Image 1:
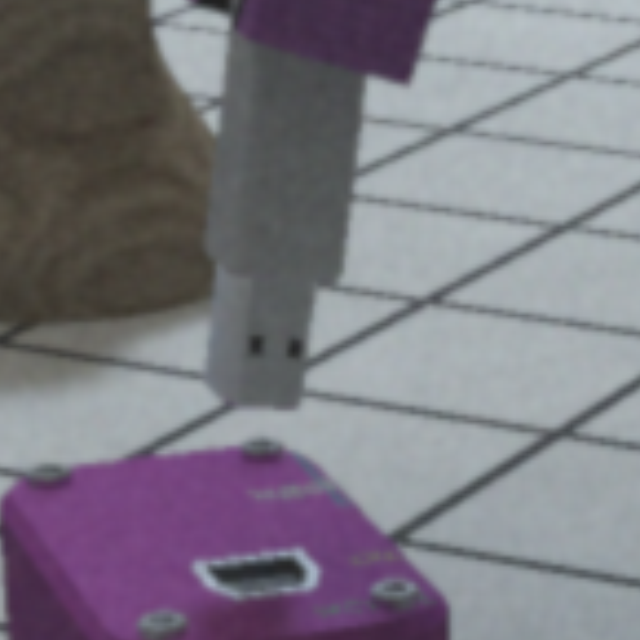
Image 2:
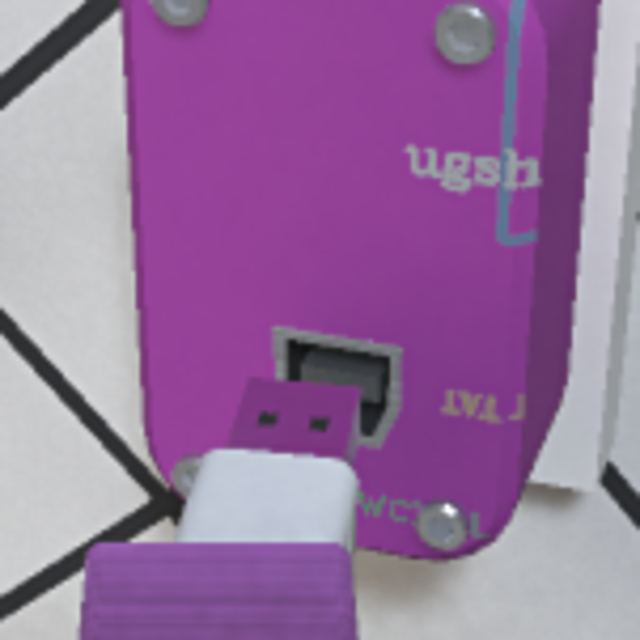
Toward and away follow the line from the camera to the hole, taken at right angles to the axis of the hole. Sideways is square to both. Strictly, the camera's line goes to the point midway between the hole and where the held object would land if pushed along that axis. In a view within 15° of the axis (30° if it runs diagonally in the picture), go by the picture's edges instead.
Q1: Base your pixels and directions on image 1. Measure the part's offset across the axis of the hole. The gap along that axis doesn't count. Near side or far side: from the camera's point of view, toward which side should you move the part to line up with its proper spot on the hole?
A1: Near side
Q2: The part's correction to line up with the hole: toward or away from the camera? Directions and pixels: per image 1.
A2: Toward
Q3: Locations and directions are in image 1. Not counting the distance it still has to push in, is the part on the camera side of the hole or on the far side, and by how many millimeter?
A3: On the far side, 6 mm.
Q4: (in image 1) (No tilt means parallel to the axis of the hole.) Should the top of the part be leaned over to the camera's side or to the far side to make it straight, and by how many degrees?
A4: To the camera's side, 5 degrees.
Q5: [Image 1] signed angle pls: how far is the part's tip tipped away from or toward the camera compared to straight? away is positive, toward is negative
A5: -5°
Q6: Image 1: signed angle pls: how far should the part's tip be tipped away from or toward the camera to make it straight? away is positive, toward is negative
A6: +5°
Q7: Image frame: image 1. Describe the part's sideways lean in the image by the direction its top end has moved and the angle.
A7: Right, 9°
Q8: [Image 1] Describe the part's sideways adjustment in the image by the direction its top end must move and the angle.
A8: Left, 9°
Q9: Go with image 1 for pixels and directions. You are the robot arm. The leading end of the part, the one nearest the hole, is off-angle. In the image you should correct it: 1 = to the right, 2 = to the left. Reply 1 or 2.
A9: 1
